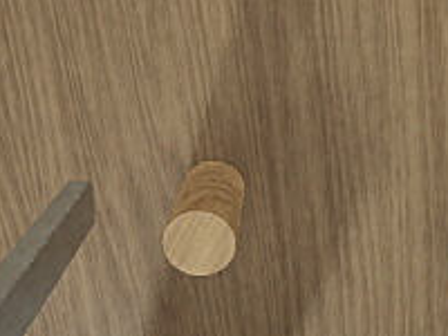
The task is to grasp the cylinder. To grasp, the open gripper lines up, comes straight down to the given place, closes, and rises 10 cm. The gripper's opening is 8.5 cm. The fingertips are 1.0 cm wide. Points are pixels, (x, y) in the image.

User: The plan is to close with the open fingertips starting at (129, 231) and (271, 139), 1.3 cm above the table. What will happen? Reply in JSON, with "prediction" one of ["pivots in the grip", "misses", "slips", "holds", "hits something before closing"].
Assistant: {"prediction": "holds"}
